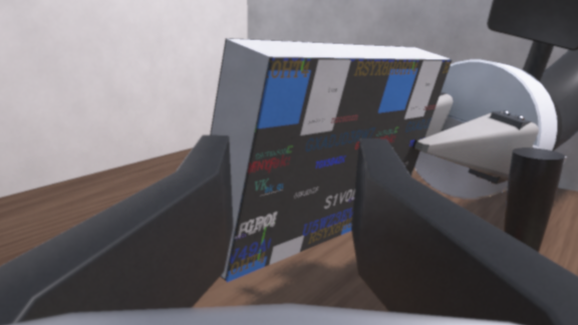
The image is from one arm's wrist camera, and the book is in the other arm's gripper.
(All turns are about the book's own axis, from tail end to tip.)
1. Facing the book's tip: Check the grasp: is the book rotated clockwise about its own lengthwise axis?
Yes
